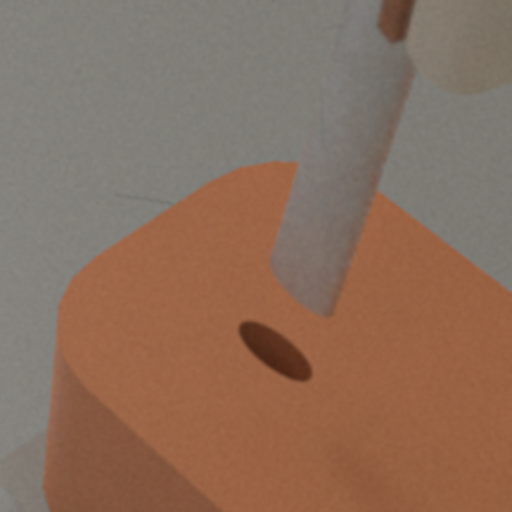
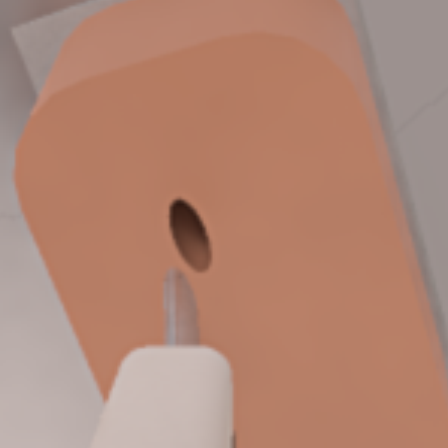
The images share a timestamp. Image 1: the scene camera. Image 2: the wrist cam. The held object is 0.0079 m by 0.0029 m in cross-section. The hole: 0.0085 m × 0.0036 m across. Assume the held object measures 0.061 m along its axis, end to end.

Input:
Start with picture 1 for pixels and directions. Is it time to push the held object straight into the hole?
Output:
No. Tilt the held object's back end 3° left and 4° towards the camera, pivoting on its tip. Roll it 6° counterclockwise, as seen from its back end. Shift the held object 0.10 cm left and 0.17 cm away from the camera. Then guide it straight in.
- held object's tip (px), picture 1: (301, 286)
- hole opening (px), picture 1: (275, 351)
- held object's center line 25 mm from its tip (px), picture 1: (372, 64)
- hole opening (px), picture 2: (190, 236)
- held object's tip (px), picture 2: (181, 303)
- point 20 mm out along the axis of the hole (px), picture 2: (176, 328)
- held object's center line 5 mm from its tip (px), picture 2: (182, 327)
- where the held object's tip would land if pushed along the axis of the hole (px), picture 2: (188, 253)
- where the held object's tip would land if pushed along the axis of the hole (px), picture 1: (283, 367)
